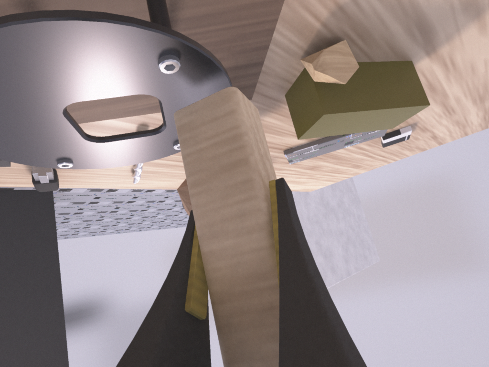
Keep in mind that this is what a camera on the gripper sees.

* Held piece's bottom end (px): (217, 112)
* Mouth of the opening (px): (120, 121)
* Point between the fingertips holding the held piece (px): (239, 199)
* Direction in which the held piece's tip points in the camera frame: [-0.23, -0.95, 0.23]
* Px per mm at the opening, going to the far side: 1.6
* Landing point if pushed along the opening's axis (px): (211, 85)
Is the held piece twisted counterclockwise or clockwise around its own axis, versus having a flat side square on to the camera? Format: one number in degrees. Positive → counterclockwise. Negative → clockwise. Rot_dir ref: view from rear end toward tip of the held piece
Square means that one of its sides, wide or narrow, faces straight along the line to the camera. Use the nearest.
+22
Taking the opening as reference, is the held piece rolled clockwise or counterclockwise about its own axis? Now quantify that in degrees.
Counterclockwise, 32°
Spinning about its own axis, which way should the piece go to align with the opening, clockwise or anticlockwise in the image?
It should go clockwise.
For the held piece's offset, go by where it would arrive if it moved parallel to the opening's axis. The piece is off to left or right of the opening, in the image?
Right
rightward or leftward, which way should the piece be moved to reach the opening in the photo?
leftward
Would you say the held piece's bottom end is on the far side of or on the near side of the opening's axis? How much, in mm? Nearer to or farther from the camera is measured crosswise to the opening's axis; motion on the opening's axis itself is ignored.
Near side, 14.0 mm
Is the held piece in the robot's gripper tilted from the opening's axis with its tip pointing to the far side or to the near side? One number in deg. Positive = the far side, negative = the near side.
0
